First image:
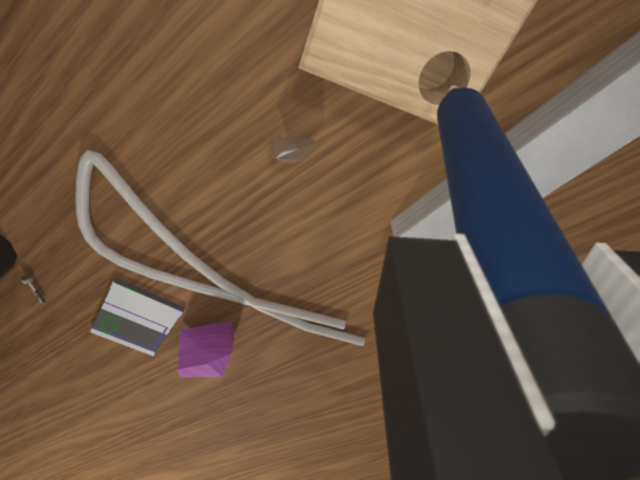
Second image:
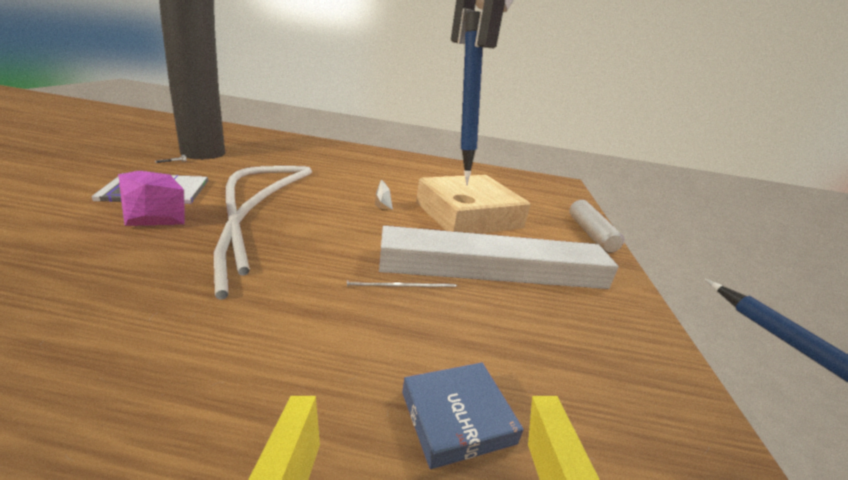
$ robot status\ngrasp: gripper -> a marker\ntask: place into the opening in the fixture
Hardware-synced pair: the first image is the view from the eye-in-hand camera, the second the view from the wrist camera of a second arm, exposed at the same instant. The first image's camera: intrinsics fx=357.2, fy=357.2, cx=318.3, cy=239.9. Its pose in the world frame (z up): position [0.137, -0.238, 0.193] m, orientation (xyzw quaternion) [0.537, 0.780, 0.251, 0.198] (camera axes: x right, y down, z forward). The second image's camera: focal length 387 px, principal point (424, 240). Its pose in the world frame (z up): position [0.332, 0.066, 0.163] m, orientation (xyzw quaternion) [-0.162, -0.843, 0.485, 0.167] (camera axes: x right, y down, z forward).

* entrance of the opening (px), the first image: (444, 79)
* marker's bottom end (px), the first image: (452, 87)
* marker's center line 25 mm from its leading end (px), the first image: (459, 107)
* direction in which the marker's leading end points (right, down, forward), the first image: [0.21, -0.58, 0.79]
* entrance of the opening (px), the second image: (464, 199)
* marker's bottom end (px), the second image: (466, 185)
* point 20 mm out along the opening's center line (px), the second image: (468, 176)
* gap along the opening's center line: 12 mm
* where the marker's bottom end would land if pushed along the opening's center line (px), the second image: (464, 198)
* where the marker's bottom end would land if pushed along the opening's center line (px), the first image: (444, 79)

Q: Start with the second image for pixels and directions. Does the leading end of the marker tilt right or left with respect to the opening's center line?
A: right

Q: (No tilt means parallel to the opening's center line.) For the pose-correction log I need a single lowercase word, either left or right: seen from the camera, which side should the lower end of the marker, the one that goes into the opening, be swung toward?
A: left

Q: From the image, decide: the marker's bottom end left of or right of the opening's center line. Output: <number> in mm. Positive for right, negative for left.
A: 0

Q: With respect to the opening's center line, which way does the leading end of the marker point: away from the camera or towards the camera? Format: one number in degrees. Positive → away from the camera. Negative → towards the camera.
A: -6

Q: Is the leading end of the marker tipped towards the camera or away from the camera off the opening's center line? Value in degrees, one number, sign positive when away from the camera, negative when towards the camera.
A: -6

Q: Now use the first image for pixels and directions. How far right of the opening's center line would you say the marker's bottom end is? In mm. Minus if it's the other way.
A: 0
